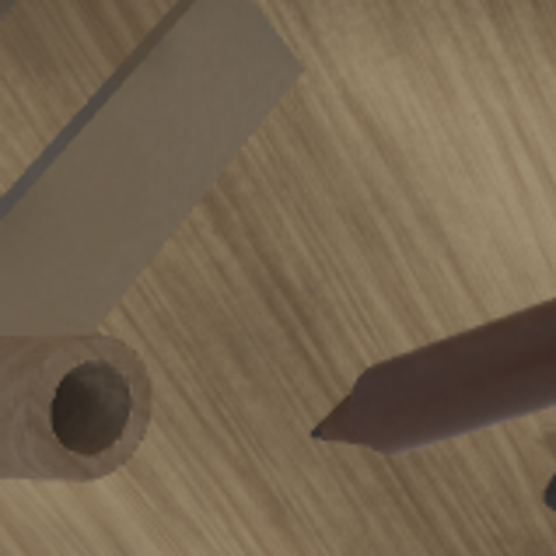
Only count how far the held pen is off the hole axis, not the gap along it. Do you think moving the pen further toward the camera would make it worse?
No

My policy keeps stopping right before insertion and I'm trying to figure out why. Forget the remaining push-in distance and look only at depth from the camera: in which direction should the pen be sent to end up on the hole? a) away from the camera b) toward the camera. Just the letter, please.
b

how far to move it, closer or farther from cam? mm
closer, 1.6 mm

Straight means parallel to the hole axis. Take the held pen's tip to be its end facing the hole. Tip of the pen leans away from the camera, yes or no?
Yes

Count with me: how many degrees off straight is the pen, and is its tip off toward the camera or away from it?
14 degrees, away from the camera.

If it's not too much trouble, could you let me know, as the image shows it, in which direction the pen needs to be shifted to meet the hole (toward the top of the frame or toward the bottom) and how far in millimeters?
Toward the top of the frame, 2.5 mm

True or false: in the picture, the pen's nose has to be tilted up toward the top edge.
True
